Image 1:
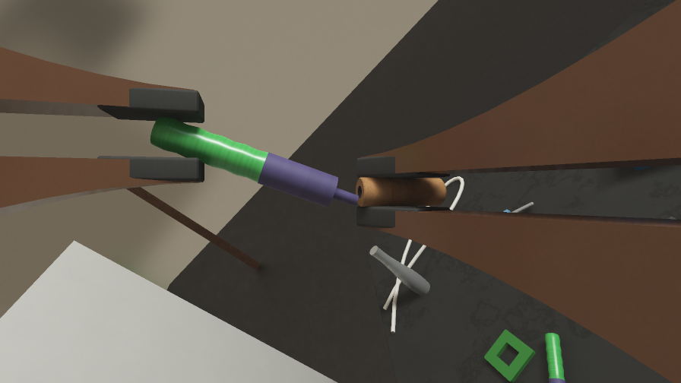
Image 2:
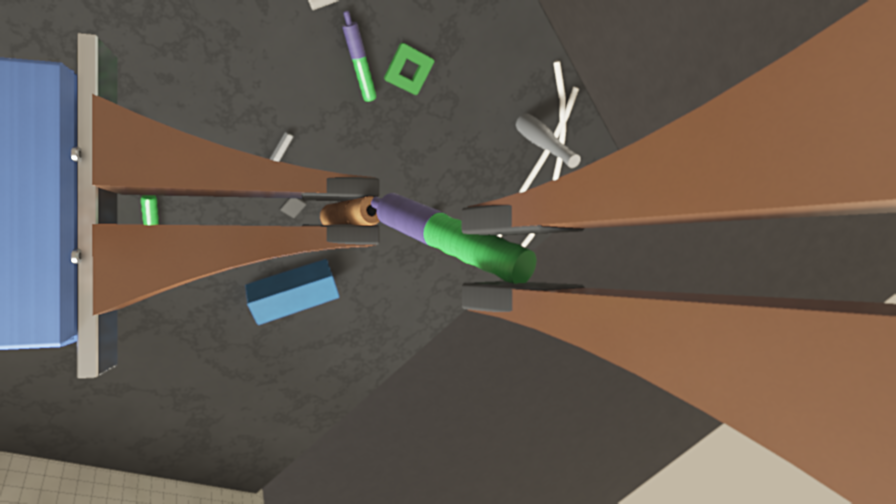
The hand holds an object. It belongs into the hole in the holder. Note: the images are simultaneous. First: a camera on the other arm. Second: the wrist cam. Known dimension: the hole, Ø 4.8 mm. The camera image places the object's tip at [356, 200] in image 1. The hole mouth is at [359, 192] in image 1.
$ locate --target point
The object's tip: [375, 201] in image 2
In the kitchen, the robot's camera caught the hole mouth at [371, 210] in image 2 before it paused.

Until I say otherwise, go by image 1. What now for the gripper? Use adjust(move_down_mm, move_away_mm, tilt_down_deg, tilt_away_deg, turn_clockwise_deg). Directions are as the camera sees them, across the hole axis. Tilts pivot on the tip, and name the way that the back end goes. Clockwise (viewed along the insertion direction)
adjust(-3.3, -1.4, 19, -4, 0)
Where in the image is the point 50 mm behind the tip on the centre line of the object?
[227, 154]
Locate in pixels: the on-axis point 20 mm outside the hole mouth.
[307, 192]
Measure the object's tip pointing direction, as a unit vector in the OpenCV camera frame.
[0.93, 0.33, 0.17]
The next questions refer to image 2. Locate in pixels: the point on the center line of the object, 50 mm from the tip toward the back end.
[465, 241]
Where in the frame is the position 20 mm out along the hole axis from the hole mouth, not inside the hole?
[401, 206]
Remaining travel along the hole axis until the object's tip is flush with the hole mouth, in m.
0.0008 m
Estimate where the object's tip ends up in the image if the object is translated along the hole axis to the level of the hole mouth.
[374, 202]
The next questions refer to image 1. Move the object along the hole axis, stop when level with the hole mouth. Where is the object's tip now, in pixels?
[358, 200]
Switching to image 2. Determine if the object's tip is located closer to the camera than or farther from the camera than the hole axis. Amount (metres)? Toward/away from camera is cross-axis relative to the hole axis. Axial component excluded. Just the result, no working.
farther, 0.0019 m
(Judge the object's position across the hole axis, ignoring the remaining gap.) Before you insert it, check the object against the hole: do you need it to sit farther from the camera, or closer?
Closer
